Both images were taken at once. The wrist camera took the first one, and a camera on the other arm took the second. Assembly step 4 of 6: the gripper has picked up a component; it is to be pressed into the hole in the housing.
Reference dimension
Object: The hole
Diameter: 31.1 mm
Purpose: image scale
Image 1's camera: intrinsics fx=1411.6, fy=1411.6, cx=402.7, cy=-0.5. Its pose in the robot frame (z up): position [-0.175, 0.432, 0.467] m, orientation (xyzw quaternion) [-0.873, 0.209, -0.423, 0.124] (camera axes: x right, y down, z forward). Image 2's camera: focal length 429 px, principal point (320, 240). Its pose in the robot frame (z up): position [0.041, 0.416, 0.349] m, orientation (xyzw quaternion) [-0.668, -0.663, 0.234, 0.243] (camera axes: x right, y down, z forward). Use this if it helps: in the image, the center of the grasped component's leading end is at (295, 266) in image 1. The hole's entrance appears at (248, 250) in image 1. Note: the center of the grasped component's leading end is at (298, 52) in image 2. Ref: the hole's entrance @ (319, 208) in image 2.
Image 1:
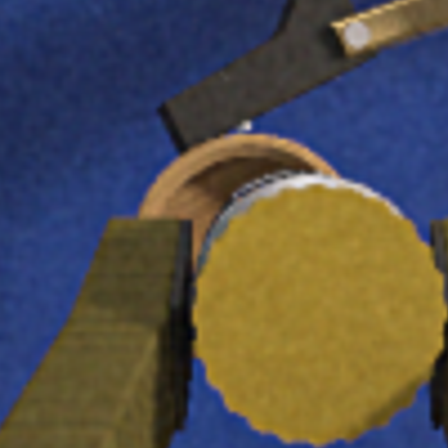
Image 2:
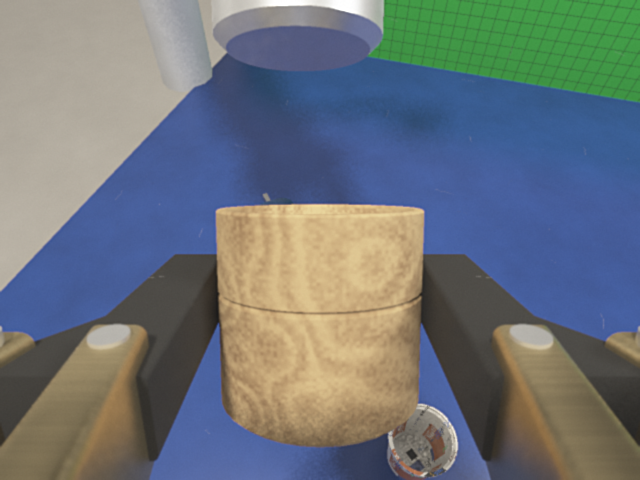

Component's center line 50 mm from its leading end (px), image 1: (314, 302)
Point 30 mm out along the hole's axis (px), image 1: (249, 264)
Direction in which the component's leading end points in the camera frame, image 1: [-0.12, 0.11, 0.99]
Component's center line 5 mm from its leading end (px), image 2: (298, 20)
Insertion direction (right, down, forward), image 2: [0.00, 0.99, 0.12]
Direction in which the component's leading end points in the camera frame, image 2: [0.00, 0.99, 0.12]
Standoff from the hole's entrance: 26.6 mm
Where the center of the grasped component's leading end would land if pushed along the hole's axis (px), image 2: (299, 210)
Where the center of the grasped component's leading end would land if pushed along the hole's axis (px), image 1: (289, 253)
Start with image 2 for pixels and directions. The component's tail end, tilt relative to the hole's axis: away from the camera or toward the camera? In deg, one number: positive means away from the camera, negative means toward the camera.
0
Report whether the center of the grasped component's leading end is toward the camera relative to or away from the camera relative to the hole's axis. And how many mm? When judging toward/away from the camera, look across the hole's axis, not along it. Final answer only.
Toward, 5.6 mm
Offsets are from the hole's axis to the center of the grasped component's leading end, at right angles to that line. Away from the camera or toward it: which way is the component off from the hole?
toward
